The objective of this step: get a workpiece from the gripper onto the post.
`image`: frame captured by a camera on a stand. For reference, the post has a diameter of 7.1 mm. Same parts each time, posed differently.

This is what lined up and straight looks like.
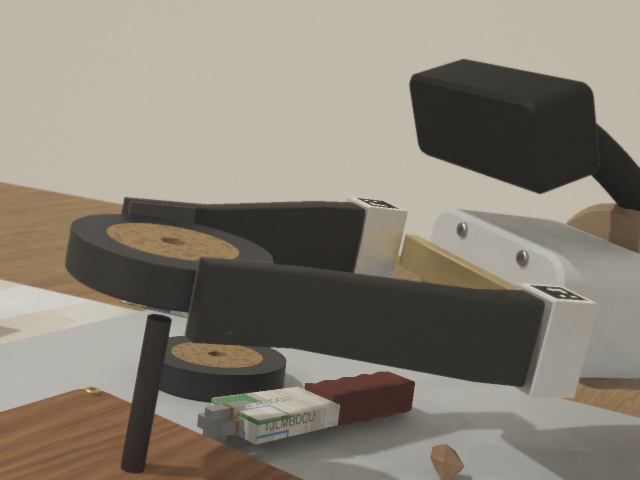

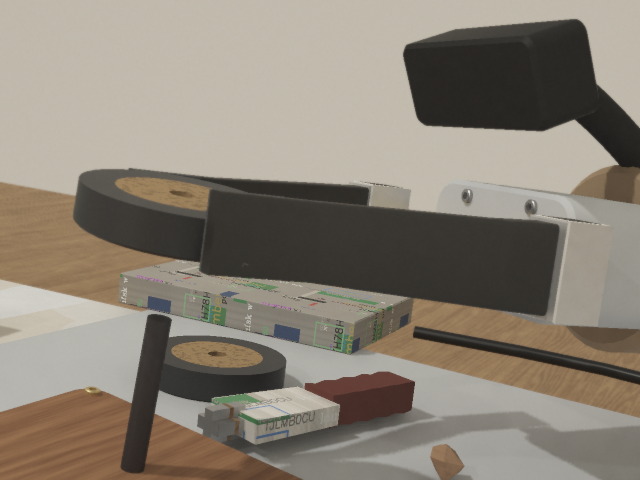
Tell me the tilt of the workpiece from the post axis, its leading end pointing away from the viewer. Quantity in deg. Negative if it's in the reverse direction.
0
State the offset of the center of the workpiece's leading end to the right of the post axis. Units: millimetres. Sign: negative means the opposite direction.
0
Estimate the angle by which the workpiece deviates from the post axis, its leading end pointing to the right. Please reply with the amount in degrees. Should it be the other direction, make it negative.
0
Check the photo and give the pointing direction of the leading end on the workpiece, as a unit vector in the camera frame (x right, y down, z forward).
[-0.20, 0.96, 0.20]

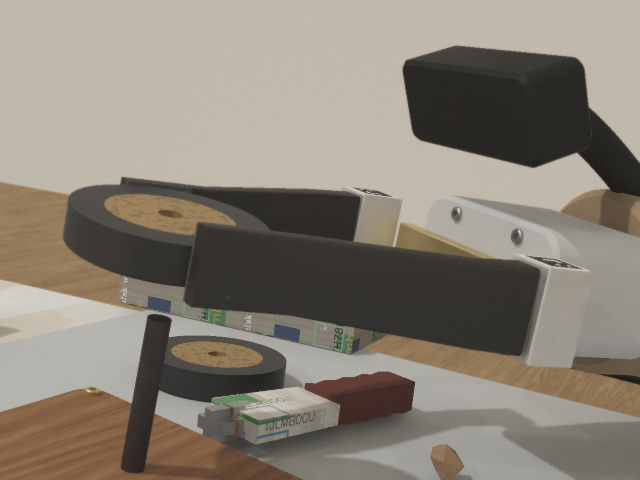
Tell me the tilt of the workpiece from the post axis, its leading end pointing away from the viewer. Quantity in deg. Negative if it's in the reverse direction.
3
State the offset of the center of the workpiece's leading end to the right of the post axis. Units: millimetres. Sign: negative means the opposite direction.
-2
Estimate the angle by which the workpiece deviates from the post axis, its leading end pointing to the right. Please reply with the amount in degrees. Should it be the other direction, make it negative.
0
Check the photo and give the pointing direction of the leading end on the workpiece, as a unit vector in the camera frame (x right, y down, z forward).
[-0.21, 0.94, 0.26]

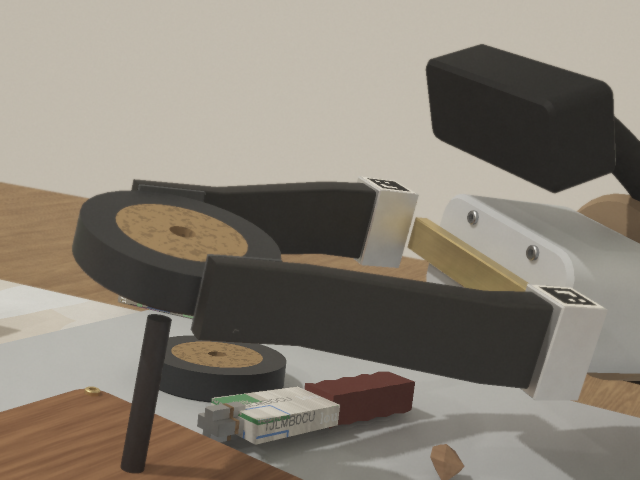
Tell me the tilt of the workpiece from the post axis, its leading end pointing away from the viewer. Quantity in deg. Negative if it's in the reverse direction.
9
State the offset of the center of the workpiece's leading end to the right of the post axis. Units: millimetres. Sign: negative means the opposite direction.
1
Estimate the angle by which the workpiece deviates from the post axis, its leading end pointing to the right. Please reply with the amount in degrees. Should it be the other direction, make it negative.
-4
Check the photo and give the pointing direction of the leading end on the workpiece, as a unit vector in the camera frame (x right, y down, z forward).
[-0.28, 0.90, 0.34]

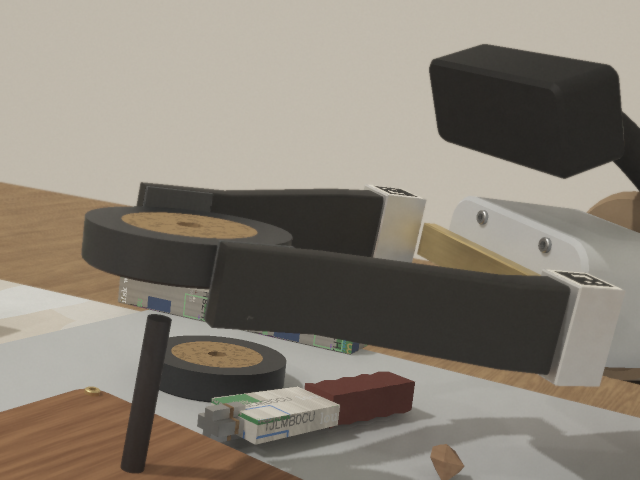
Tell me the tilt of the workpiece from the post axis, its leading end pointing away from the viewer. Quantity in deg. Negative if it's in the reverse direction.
-3
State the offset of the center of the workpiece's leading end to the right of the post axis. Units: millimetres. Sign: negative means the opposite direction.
5
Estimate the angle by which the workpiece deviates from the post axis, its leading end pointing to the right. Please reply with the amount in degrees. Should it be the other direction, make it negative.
4
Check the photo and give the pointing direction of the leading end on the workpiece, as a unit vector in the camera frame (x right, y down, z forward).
[-0.13, 0.98, 0.16]

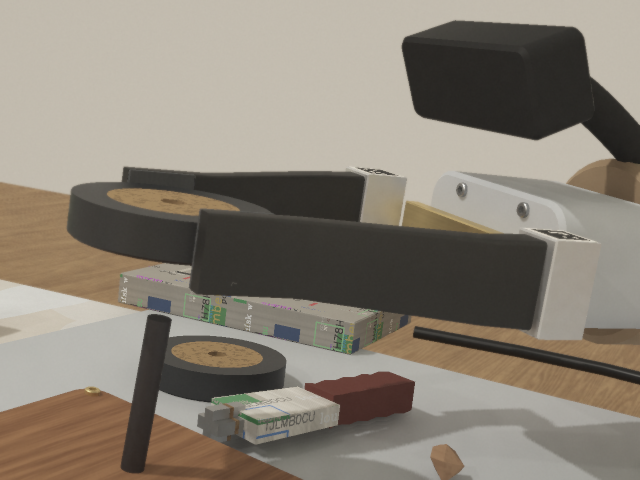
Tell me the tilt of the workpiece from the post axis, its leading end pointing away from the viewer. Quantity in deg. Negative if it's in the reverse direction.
-2
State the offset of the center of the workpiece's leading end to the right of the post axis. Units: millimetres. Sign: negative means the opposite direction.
-1
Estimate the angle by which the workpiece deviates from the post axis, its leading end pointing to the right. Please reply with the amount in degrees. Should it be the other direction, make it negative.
3
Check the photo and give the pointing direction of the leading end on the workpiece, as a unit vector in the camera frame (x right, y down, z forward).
[-0.15, 0.97, 0.18]

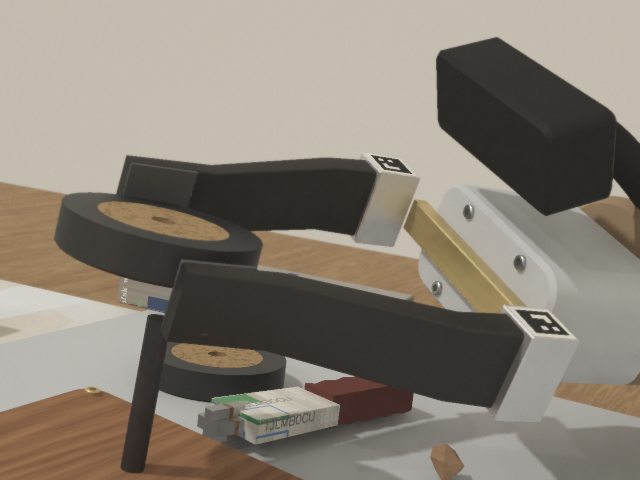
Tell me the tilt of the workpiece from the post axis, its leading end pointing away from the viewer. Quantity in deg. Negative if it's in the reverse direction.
-1
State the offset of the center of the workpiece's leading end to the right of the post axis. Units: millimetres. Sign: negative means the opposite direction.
-4
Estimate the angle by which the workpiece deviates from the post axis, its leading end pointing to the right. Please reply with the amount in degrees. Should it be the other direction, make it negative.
-3
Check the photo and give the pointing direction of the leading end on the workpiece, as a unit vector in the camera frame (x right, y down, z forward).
[-0.25, 0.95, 0.18]
